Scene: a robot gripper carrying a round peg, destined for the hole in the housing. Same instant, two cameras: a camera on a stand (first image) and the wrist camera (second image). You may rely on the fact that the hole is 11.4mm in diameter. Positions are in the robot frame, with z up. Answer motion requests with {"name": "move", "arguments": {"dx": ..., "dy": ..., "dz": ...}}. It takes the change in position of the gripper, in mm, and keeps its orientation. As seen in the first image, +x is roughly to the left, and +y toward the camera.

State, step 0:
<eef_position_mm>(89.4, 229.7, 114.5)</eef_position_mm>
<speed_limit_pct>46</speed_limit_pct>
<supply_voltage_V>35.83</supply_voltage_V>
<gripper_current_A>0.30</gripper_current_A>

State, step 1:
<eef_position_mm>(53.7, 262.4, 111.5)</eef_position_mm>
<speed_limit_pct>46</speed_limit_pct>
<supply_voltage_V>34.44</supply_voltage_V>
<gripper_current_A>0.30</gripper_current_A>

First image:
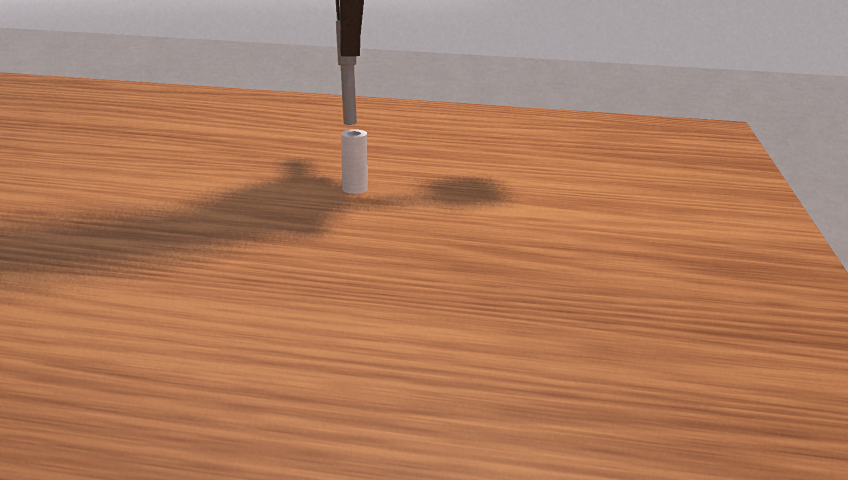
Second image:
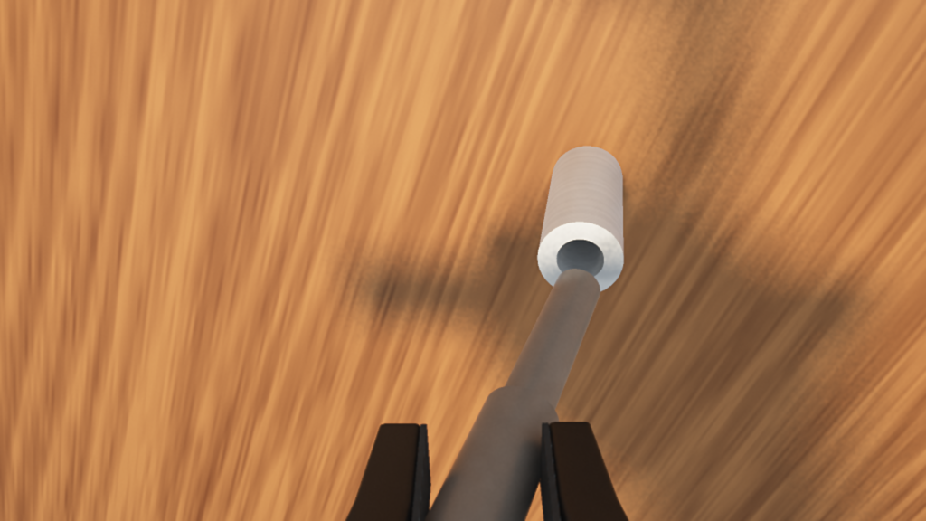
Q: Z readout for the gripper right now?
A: 111.5 mm
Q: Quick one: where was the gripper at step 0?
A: (89.4, 229.7, 114.5)
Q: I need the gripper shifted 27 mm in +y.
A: {"name": "move", "arguments": {"dx": 0.0, "dy": 27.0, "dz": 0.0}}
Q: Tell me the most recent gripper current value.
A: 0.30 A
